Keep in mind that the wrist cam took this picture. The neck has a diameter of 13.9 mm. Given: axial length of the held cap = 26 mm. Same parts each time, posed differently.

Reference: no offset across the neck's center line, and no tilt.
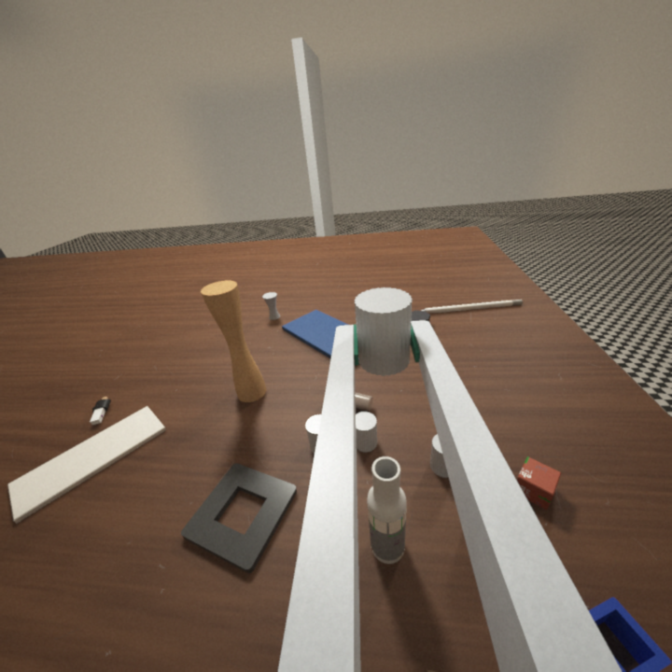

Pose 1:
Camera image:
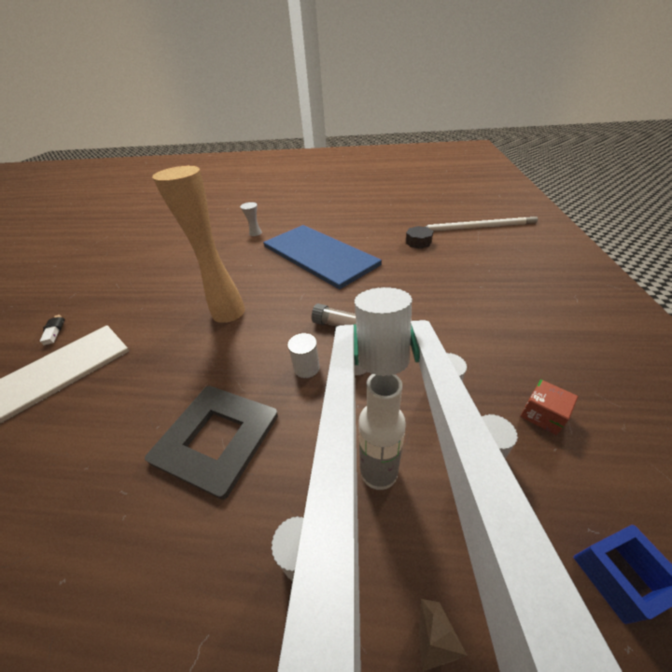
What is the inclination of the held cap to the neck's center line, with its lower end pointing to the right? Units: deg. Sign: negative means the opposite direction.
4

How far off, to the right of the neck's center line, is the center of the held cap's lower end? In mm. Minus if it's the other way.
-0.8

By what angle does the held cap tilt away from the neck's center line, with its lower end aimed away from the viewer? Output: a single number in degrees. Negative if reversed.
-10

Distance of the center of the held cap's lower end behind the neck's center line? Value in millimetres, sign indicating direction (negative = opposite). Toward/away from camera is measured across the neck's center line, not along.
4.4

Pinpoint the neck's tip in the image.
(384, 384)

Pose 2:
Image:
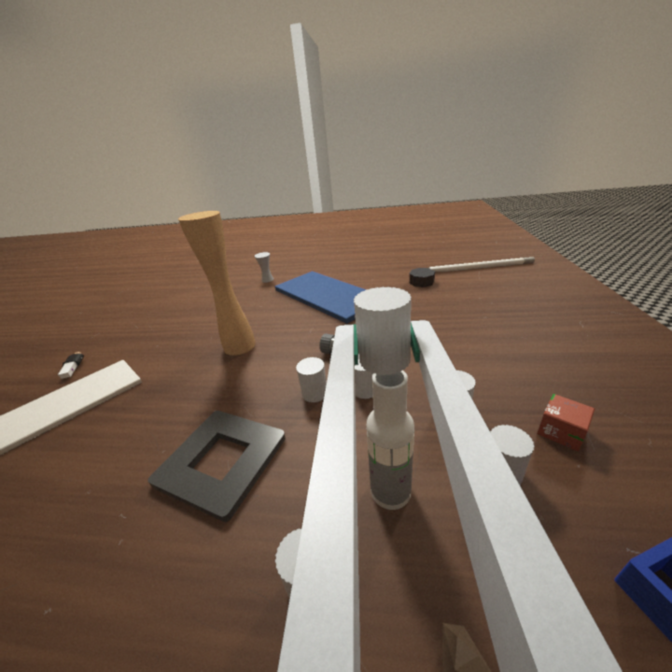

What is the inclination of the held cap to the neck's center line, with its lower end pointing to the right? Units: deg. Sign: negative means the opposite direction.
1

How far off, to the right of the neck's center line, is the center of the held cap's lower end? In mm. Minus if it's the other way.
-1.9

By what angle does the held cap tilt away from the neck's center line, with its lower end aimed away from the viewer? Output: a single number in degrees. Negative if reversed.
-2

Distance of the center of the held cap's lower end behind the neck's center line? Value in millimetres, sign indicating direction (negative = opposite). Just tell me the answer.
-0.4

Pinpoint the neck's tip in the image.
(389, 377)

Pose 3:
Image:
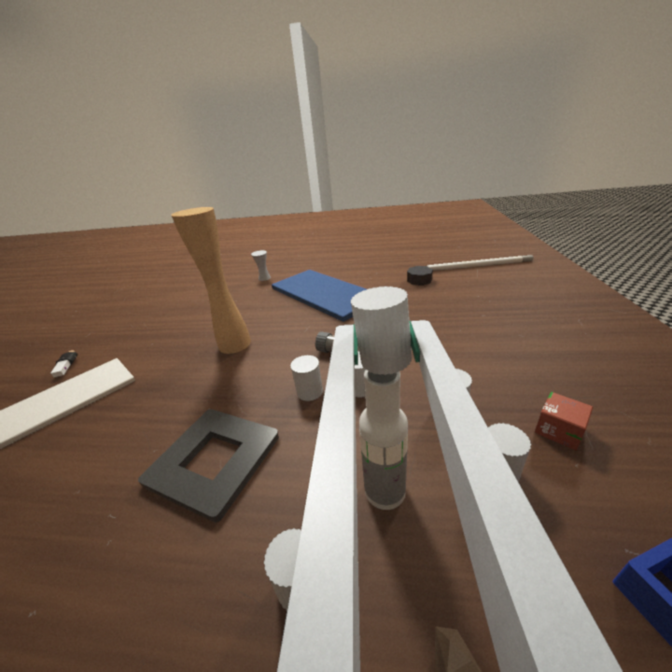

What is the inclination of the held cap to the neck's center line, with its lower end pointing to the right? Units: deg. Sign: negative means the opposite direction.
5

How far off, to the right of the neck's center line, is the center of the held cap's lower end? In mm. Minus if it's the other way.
1.6

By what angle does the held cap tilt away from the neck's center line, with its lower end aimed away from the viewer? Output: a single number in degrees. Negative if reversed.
-3

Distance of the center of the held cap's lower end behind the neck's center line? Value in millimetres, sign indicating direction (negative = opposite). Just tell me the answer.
1.6

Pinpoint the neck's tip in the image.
(382, 373)

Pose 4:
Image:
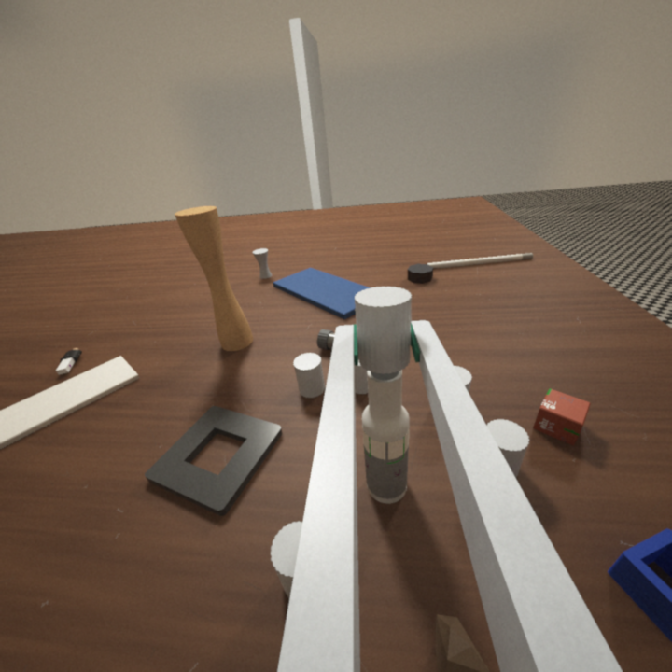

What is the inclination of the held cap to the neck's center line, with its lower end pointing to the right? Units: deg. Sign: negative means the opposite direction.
0

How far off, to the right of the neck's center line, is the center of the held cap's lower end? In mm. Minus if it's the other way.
-0.1

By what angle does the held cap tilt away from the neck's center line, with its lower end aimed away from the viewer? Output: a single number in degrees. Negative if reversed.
-5

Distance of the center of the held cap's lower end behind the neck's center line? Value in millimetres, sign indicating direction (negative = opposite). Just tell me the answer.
-2.0

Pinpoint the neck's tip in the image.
(384, 370)
